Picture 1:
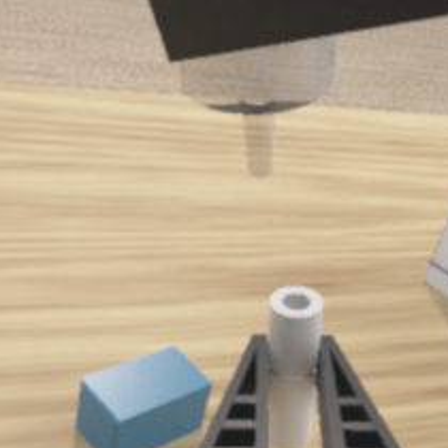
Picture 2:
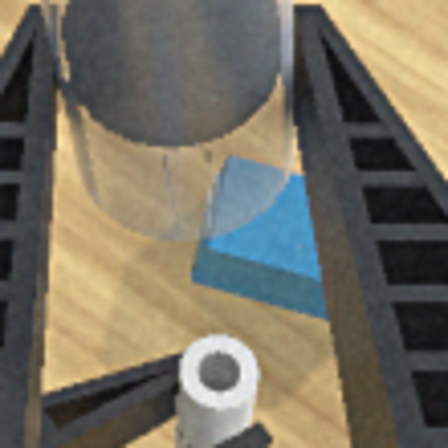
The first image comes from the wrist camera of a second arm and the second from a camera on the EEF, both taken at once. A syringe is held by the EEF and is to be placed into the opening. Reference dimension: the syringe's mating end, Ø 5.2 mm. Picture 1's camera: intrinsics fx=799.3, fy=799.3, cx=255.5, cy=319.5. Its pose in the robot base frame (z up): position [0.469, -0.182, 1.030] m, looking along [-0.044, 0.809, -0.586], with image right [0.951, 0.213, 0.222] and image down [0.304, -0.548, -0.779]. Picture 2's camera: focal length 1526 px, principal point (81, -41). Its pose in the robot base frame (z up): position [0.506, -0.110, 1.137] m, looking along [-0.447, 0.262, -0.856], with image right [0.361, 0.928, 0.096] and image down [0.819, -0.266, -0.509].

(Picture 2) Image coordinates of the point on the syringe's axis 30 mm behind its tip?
(175, 70)

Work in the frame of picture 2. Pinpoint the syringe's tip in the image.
(193, 221)

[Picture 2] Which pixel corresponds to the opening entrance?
(219, 371)

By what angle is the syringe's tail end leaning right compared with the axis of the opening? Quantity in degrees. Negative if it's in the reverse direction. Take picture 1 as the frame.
-3

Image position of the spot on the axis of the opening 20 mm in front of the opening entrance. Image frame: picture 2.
(228, 296)

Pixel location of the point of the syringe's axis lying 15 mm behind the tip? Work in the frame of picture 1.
(257, 86)

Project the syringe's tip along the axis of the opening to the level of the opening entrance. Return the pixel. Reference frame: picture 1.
(256, 299)

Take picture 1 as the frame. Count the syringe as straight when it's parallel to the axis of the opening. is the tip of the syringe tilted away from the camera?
yes

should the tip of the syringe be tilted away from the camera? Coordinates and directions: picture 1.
no

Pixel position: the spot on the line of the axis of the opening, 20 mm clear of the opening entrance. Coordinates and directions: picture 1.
(303, 206)

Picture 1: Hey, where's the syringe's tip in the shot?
(260, 171)

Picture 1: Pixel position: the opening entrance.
(296, 301)

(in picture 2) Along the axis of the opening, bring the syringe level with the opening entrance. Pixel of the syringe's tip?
(185, 325)

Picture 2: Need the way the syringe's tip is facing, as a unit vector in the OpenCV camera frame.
[0.12, 0.64, 0.76]

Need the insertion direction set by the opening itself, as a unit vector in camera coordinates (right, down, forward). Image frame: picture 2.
[0.02, 0.64, 0.76]

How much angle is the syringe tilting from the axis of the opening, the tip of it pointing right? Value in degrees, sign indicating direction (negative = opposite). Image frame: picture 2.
6

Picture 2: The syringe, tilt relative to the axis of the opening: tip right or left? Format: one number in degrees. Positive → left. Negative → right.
-6
